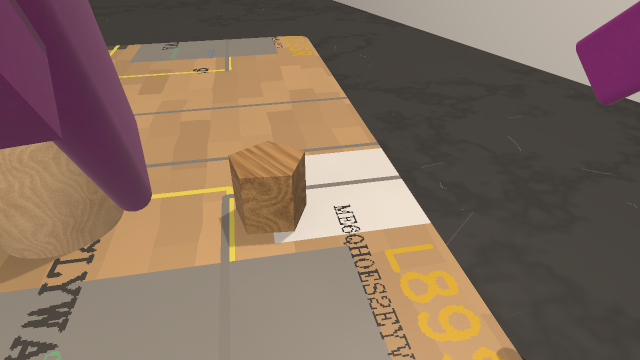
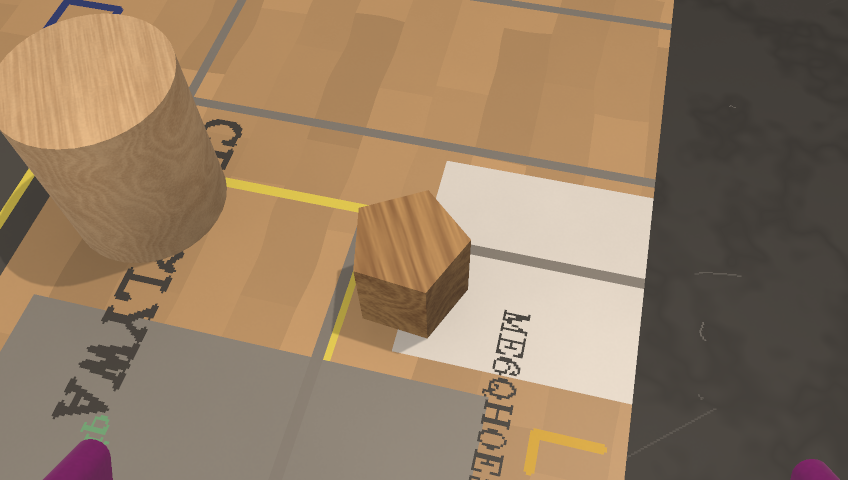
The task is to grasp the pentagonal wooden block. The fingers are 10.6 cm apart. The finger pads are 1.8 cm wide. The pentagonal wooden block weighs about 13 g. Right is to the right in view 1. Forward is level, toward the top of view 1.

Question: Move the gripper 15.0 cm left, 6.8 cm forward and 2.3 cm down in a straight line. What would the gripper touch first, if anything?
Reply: Nothing
